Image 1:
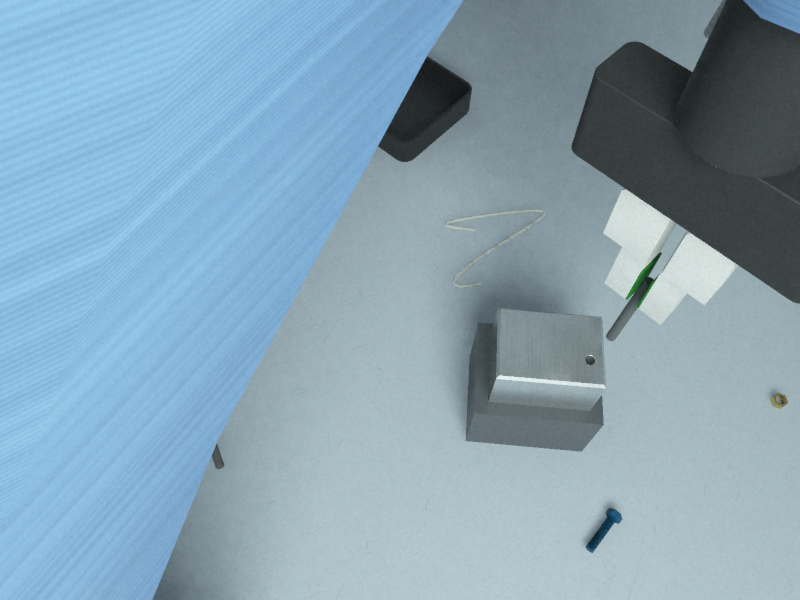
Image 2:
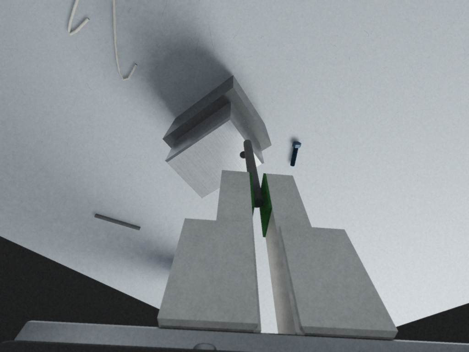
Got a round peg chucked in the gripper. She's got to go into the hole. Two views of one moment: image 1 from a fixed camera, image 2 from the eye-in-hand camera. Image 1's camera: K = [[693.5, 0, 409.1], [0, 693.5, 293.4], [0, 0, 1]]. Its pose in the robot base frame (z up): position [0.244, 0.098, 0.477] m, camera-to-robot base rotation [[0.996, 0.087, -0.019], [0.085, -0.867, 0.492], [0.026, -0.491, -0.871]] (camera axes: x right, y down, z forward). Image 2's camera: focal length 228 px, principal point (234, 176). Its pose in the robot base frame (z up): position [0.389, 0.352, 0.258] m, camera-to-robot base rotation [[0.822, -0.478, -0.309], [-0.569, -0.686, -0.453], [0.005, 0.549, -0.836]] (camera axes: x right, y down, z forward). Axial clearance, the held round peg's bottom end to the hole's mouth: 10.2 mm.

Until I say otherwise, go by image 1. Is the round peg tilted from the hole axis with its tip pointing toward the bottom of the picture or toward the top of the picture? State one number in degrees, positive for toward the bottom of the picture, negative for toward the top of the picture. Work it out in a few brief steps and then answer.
Tip at (610, 337)
50 mm back along its center line: (638, 297)
If it were straight, that would be at (636, 296)
The difference has a component of 1.0 px toward the bottom of the picture
At about 1.67 px/mm, that's 1.0 / 1.67 = 0.6 mm
Its tail end leans asin(0.6 / 50) = 1° that way, so its tip points toward the top of the picture
So: -1

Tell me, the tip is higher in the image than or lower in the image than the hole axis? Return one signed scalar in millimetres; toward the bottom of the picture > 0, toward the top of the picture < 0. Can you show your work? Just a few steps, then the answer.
Tip at (610, 337), hole at (590, 360)
Gap along the axis ≈ 10.2 mm
Pushed straight in, it lands at (605, 344)
Its miss has a component of 15.9 px toward the top of the picture
Scale that way ≈ 1.53 px/mm
Offset = 15.9 / 1.53 = 10.4 mm
So: -10.4

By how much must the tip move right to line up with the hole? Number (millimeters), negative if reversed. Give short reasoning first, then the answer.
Tip at (610, 337), hole at (590, 360)
Gap along the axis ≈ 10.2 mm
Pushed straight in, it lands at (605, 344)
Its miss has a component of 18.2 px right
Scale that way ≈ 1.64 px/mm
Offset = 18.2 / 1.64 = 11.1 mm
So: -11.1

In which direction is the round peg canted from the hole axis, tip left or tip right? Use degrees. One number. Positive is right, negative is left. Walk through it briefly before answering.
Tip at (610, 337)
50 mm back along its center line: (638, 297)
If it were straight, that would be at (636, 296)
The difference has a component of 1.4 px right
At about 1.86 px/mm, that's 1.4 / 1.86 = 0.8 mm
Its tail end leans asin(0.8 / 50) = 1° that way, so its tip points left
So: -1
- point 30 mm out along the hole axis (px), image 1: (603, 338)
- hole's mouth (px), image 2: (243, 154)
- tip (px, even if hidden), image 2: (247, 142)
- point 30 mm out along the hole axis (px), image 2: (245, 175)
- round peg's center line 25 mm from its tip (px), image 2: (250, 159)
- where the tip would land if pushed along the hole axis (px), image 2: (246, 137)
